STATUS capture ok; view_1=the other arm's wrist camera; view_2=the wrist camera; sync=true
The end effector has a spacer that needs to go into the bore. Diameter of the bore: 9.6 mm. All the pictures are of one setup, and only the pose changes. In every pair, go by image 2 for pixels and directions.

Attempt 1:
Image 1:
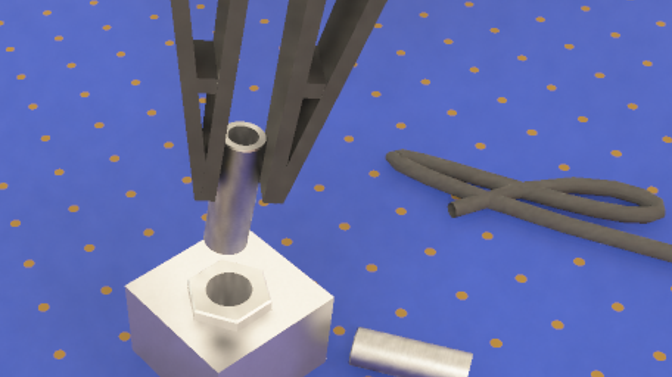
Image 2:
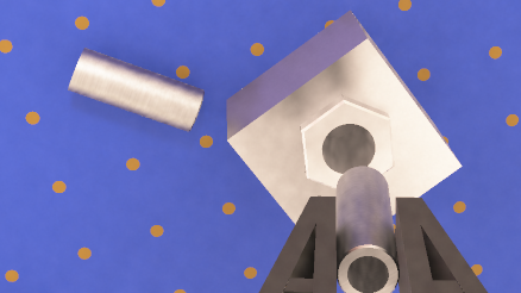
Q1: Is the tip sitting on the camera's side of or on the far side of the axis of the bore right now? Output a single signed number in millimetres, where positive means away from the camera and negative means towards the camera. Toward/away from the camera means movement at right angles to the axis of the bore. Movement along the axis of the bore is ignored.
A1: 2
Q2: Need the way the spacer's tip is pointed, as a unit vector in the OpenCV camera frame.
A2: [0.04, -0.21, 0.98]

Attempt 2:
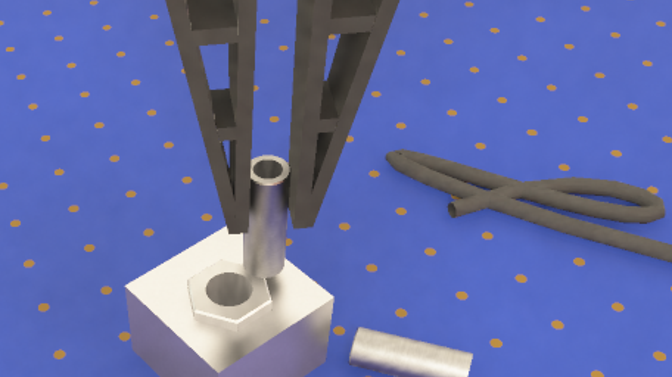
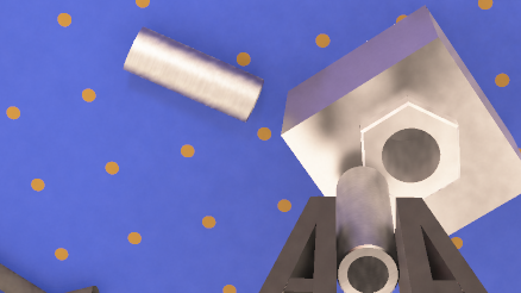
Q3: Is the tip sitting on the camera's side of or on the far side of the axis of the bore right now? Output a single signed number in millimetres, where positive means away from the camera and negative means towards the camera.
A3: 5
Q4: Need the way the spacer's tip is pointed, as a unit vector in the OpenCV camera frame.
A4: [0.04, -0.21, 0.98]

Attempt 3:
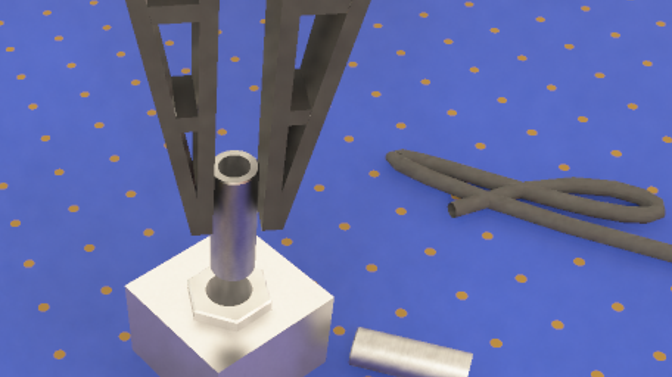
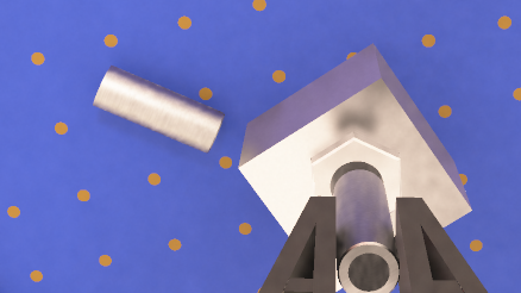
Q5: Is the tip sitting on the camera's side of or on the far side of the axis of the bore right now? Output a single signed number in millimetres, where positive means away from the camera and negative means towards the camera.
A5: -4
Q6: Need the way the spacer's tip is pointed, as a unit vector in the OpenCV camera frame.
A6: [0.01, -0.17, 0.99]

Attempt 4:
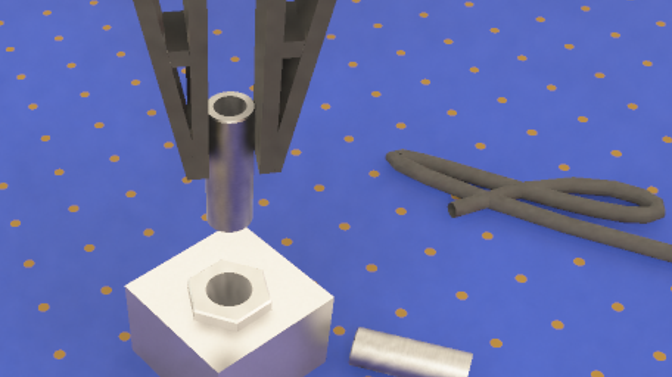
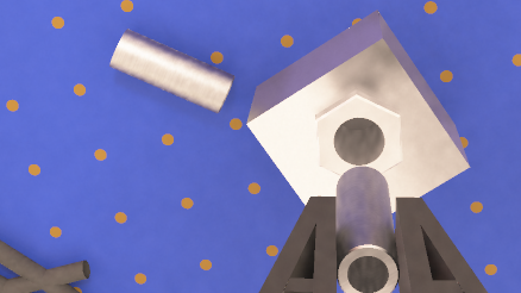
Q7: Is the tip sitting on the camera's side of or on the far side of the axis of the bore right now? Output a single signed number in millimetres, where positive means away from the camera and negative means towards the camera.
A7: 0
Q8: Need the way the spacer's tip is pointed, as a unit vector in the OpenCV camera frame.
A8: [0.04, -0.21, 0.98]
